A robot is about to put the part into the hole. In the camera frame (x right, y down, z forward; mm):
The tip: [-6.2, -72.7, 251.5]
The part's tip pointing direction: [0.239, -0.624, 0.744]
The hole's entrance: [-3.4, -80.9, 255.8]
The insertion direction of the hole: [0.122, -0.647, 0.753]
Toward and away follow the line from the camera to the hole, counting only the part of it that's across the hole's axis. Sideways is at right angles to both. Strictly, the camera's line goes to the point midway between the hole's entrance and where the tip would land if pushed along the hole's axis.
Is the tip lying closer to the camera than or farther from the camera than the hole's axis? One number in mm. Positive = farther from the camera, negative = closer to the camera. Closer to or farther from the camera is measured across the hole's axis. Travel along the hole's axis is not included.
+4

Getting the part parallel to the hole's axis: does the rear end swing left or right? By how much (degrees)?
7° right

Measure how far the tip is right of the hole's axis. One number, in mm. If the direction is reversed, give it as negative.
-1
